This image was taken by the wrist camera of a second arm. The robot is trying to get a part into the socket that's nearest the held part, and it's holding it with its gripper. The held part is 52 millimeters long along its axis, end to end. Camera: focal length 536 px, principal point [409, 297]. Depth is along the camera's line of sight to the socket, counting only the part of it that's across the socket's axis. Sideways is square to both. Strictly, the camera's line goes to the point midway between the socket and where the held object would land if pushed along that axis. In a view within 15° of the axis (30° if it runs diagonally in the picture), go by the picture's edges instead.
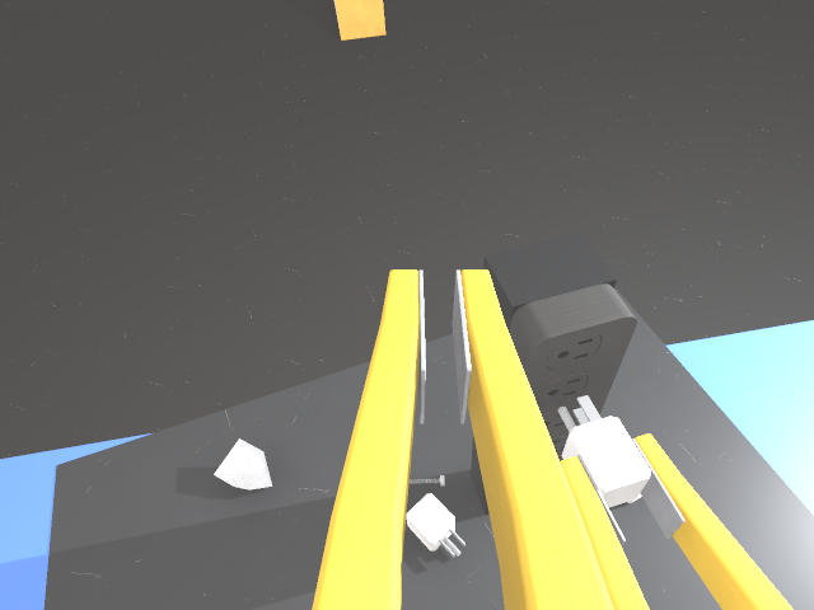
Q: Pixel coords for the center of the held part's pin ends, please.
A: [571, 405]

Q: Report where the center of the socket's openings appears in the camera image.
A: [562, 390]

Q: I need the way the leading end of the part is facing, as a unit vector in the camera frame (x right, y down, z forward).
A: [-0.27, -0.71, 0.65]

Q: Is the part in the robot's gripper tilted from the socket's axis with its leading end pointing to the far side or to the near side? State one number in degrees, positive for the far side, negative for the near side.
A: 0
